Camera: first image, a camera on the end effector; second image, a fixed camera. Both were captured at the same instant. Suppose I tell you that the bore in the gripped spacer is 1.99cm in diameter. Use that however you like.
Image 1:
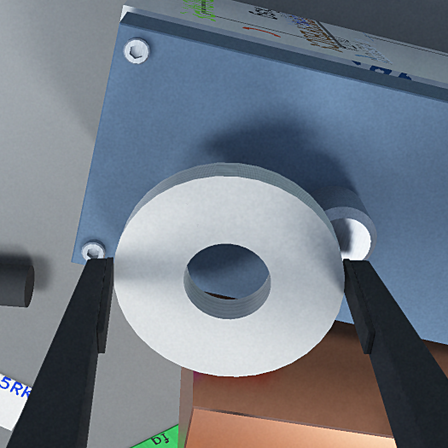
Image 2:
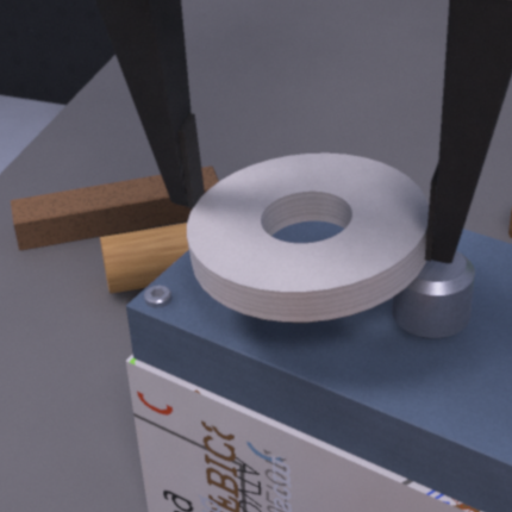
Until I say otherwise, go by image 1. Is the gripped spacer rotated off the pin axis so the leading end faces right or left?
right
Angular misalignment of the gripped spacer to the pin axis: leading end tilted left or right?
right
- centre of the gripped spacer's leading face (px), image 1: [228, 263]
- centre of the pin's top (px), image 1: [342, 243]
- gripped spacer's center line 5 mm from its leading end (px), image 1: [227, 275]
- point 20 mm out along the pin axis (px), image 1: [361, 290]
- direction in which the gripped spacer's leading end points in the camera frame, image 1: [0.10, -0.34, 0.94]
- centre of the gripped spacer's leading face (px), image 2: [309, 246]
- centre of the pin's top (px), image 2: [434, 262]
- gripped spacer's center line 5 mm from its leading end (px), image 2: [307, 228]
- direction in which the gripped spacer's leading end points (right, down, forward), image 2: [0.12, 0.80, 0.59]
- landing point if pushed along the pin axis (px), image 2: [309, 253]
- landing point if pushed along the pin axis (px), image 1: [228, 259]
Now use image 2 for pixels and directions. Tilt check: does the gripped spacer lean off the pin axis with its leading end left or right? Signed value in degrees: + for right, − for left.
4
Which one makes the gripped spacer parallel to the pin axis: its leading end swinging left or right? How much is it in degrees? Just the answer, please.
4° left
